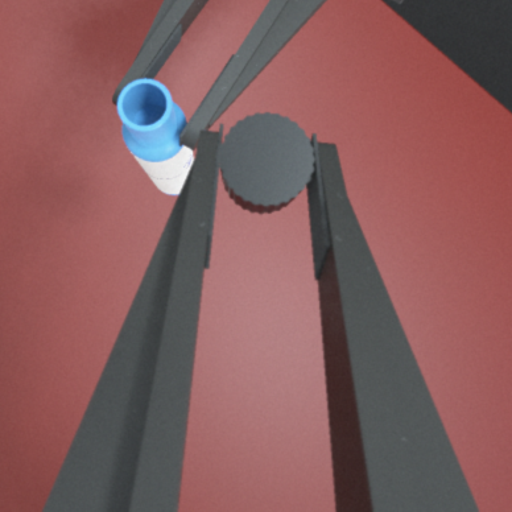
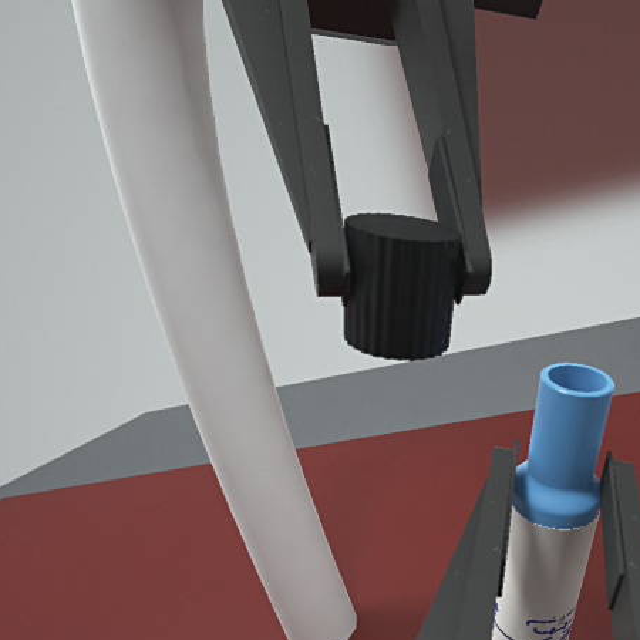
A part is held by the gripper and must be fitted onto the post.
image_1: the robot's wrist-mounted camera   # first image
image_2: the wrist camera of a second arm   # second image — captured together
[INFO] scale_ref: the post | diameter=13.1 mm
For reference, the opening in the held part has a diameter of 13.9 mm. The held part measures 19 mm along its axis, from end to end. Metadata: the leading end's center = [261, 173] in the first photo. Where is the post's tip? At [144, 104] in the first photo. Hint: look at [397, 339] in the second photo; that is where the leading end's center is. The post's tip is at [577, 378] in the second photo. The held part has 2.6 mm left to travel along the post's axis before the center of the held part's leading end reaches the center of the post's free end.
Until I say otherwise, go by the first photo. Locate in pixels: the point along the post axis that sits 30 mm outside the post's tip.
[125, 58]

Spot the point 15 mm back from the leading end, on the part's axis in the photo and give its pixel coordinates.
[265, 161]

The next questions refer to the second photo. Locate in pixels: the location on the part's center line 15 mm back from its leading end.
[402, 253]

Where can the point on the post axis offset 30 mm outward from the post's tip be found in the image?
[612, 198]

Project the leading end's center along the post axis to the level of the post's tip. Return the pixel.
[397, 352]

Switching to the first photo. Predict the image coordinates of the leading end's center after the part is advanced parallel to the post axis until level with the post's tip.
[260, 175]

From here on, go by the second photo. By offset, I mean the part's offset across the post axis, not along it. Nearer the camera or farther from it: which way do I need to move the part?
Nearer the camera.

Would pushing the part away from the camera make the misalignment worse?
Yes

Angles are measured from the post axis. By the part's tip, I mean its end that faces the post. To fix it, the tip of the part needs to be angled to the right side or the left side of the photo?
It needs to be angled to the right side.

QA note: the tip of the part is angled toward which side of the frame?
Left

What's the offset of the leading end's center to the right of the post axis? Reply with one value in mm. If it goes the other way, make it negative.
-32.3

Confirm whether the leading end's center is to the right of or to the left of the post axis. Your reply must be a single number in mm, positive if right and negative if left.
-32.3

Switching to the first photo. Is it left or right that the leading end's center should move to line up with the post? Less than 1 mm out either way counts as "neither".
Left

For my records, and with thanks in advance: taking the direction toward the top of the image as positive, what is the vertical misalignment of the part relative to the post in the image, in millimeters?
-17.0 mm

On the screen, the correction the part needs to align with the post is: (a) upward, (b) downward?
(a) upward

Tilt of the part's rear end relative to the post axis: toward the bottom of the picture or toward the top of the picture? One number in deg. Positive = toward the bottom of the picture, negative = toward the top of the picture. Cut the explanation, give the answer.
0
